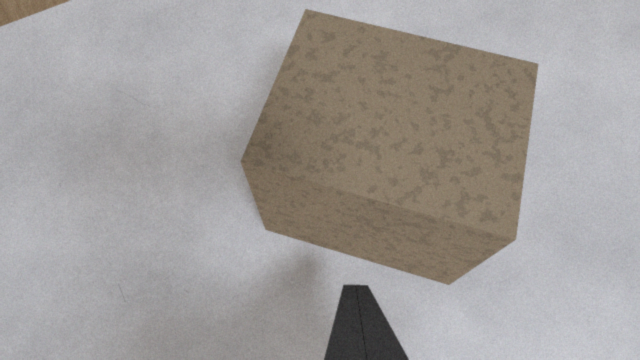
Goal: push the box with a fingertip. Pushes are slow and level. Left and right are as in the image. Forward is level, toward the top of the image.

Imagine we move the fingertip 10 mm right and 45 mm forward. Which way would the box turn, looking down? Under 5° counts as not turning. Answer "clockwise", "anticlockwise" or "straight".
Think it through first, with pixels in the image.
The push goes from (354, 296) to (381, 159).
In the image, it goes mostly up.
The center of mass is at (383, 158). Projected to the push's height, it's at (390, 135).
The push's line passes through the center of mass.
Pushing up, through the center of mass, slides it with almost no turn.
Answer: straight

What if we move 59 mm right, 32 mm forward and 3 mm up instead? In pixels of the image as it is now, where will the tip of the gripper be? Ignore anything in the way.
(538, 191)

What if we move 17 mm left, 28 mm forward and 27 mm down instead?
(301, 231)

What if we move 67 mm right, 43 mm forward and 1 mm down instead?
(550, 165)
